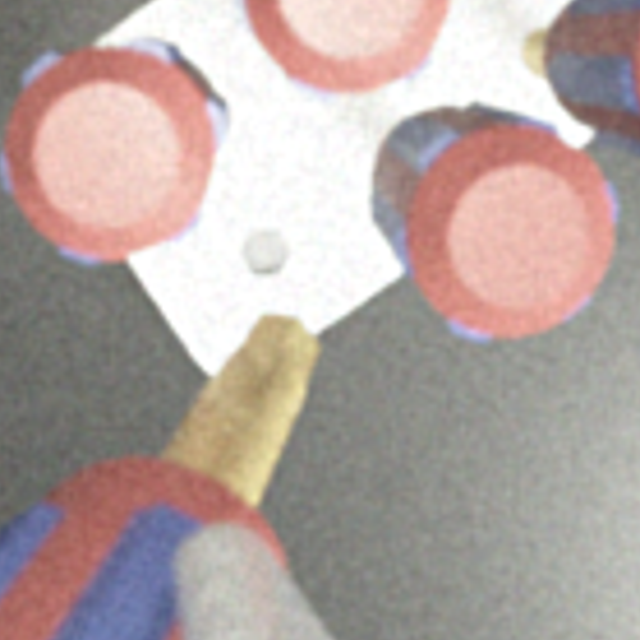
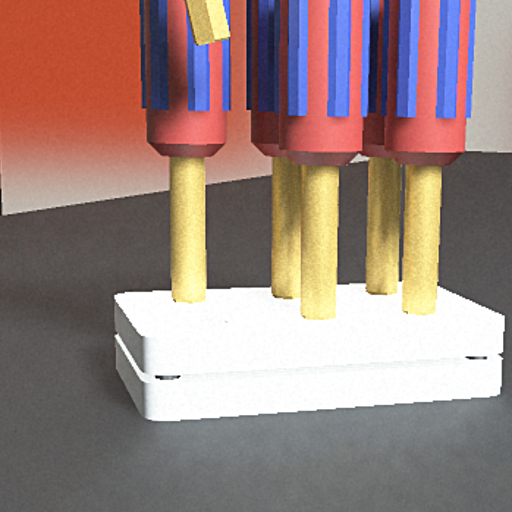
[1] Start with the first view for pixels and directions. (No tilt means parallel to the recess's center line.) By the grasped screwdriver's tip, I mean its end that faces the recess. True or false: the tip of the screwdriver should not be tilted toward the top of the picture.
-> True
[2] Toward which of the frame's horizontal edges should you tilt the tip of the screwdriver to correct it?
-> Toward the bottom edge
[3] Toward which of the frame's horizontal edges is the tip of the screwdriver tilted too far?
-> Toward the top edge
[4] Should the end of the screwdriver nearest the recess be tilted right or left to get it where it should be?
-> left
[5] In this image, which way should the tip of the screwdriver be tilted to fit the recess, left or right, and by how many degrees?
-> Left, 11 degrees
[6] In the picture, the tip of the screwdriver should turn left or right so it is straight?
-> left
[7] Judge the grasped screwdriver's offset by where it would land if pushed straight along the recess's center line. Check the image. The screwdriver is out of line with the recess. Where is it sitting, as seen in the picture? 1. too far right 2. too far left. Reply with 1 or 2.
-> 1
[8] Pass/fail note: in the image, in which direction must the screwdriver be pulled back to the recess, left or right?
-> Left
